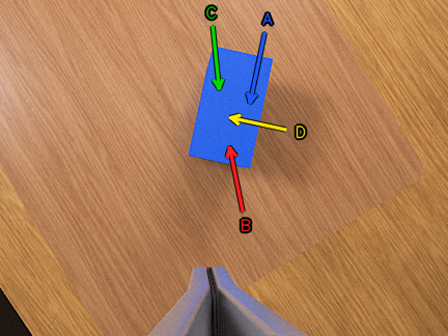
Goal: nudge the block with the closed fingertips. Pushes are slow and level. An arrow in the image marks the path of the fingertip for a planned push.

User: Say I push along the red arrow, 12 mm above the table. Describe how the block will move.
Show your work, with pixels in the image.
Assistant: The push goes from [242, 210] to [229, 147].
In the image, it goes mostly up.
The center of mass is at [226, 112]. Projected to the push's height, it's at [223, 115].
The push's line passes through the center of mass.
Pushing up, through the center of mass, slides it with almost no turn.
Answer: It slides along with almost no turn.
